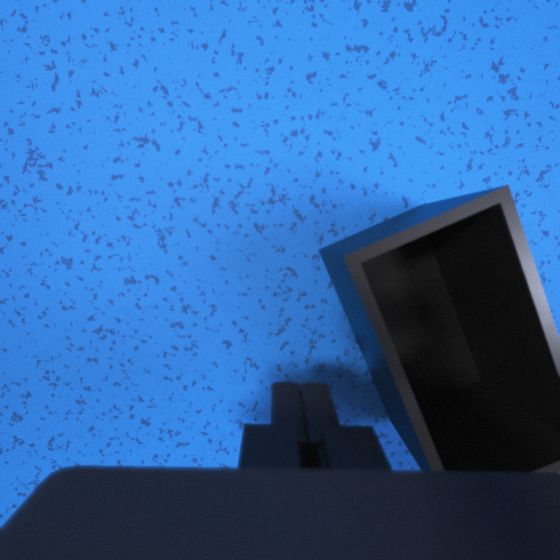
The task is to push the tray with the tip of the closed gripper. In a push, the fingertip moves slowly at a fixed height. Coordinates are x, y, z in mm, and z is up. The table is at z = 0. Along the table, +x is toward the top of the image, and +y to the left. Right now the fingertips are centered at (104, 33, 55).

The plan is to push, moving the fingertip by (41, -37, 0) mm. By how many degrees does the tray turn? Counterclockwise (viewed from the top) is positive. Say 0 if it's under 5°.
-28

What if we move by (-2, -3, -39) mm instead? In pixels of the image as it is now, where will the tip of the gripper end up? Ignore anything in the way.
(298, 373)

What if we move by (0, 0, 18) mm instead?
(303, 447)
